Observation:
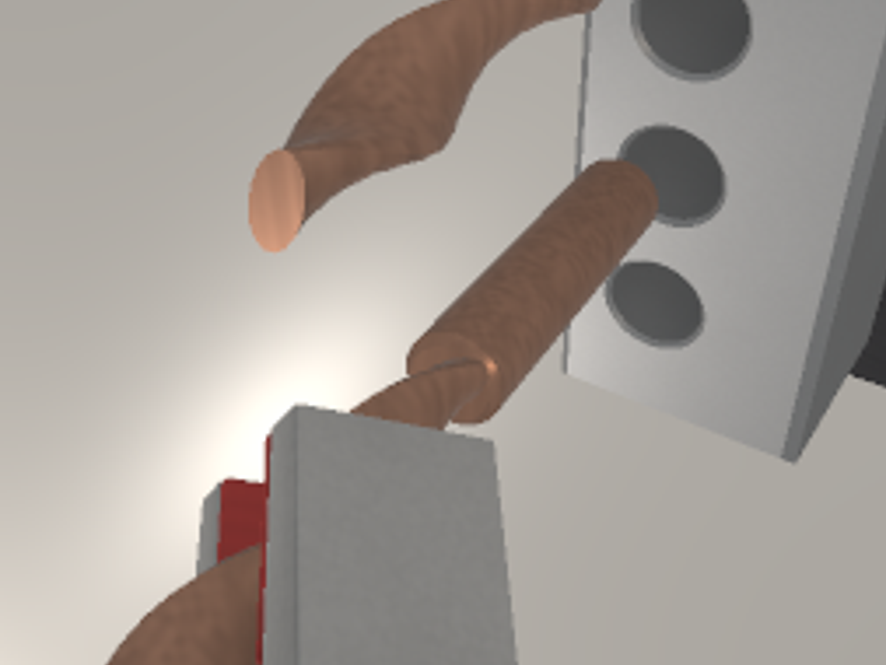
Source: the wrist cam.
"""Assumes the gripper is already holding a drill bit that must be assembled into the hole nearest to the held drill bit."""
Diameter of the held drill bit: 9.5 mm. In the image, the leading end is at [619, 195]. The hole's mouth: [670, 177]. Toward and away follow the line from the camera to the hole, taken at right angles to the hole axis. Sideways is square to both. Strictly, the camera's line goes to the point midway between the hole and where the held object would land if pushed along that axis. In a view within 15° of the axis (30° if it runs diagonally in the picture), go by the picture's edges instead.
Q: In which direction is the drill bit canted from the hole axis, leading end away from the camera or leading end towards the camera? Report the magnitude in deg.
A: away, 10°
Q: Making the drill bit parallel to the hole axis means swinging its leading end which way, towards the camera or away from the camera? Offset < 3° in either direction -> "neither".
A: towards
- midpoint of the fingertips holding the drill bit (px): [339, 472]
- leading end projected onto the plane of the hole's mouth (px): [664, 144]
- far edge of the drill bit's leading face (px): [599, 217]
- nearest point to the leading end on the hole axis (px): [625, 229]
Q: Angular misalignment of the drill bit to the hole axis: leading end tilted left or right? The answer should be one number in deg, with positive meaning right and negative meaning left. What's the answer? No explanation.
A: 0
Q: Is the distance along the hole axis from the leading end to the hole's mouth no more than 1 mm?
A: no
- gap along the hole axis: 11.7 mm
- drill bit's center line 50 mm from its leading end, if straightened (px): [363, 483]
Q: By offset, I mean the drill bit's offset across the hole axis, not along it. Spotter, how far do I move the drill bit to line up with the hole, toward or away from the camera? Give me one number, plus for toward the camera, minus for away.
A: -3.2 mm
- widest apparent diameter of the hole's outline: 107 px
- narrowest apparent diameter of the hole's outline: 85 px
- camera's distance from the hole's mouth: 15.3 cm
